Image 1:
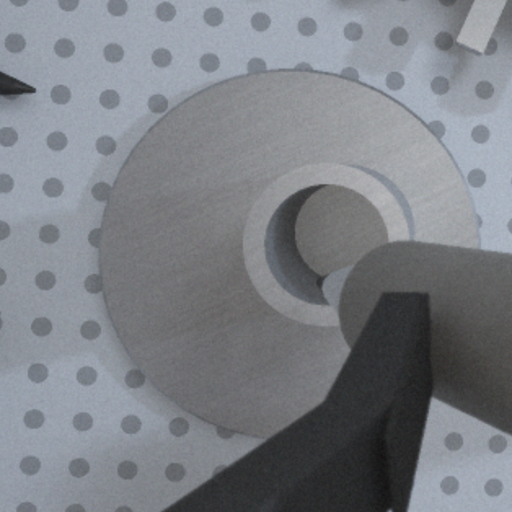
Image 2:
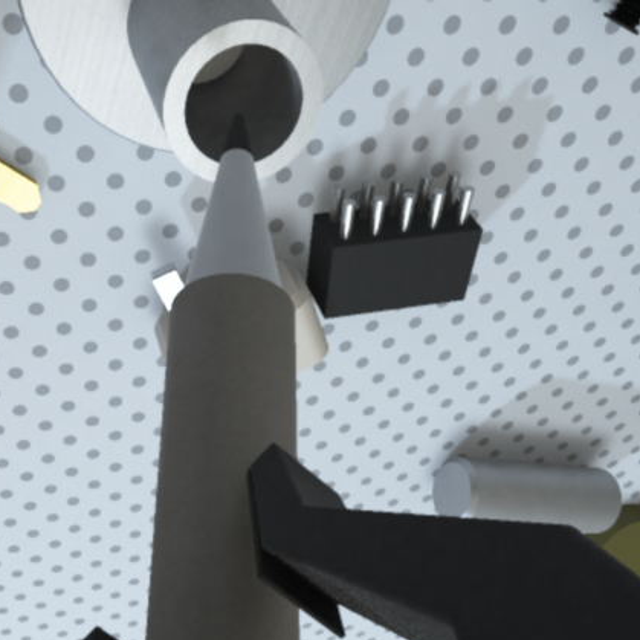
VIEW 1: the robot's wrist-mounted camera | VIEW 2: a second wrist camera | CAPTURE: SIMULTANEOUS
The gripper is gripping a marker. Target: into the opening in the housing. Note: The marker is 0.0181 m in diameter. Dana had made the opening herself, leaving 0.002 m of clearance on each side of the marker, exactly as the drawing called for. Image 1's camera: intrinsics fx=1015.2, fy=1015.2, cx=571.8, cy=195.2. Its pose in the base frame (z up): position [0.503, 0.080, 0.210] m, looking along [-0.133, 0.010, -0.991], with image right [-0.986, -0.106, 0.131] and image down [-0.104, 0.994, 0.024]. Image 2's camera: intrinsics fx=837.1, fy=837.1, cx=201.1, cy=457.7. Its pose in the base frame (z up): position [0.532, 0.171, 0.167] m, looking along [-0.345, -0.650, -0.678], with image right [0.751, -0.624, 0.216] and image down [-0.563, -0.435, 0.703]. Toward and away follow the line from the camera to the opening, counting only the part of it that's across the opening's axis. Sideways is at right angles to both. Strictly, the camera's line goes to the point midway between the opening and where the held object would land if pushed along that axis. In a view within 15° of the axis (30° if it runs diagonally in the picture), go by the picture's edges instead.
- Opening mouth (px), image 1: (327, 244)
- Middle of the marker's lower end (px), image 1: (321, 282)
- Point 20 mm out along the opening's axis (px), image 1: (313, 253)
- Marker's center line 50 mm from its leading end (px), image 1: (428, 314)
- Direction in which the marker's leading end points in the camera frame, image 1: [-0.49, -0.01, 0.87]
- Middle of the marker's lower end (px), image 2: (238, 118)
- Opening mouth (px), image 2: (244, 107)
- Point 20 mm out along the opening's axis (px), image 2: (274, 158)
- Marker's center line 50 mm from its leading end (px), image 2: (230, 366)
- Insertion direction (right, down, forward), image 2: [-0.22, -0.70, 0.68]
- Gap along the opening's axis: 12 mm
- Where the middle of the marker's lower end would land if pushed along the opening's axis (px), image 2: (221, 89)
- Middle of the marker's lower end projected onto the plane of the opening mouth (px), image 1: (329, 275)
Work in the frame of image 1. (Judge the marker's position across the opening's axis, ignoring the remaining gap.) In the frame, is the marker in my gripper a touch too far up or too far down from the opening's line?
down
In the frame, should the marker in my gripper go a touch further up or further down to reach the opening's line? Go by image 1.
up
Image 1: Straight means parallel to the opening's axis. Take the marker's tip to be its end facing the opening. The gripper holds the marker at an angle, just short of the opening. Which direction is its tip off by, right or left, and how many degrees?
Left, 21.7 degrees
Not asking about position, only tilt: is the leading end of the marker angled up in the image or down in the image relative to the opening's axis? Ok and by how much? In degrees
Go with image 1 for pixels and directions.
Down, 0.8°
